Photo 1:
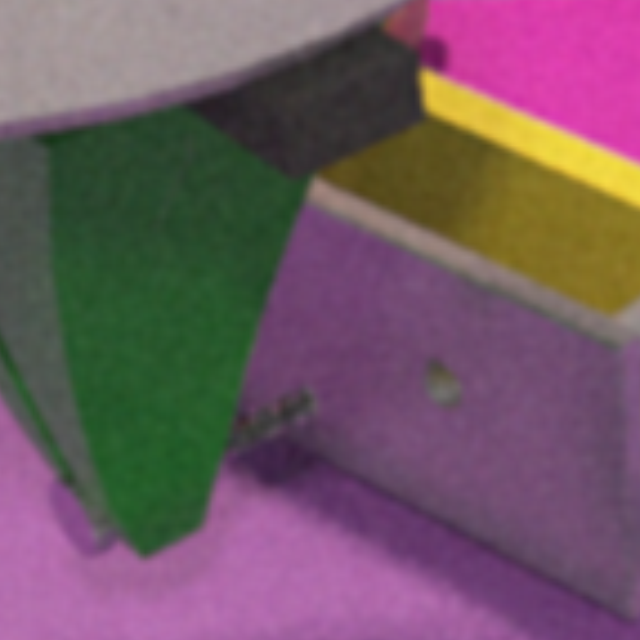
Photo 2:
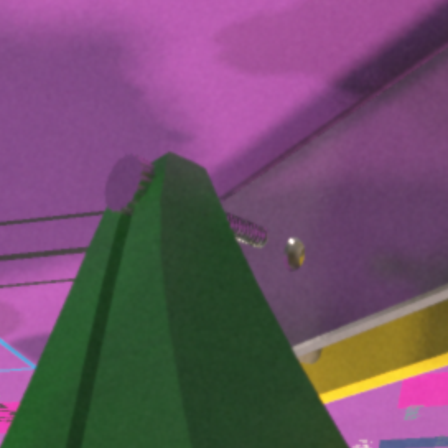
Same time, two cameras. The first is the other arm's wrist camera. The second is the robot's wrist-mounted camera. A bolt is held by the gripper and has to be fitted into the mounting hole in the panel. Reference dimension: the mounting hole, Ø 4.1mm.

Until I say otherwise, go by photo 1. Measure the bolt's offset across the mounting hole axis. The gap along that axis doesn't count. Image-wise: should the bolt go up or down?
Down
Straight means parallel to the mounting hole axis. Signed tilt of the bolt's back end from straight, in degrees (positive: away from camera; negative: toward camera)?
+8°
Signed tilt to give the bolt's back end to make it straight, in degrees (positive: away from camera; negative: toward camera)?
-8°
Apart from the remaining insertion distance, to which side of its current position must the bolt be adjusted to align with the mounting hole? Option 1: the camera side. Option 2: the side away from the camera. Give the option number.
1
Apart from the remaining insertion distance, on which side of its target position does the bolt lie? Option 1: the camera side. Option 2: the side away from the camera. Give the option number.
2
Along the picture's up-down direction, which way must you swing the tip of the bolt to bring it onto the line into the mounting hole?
Upward
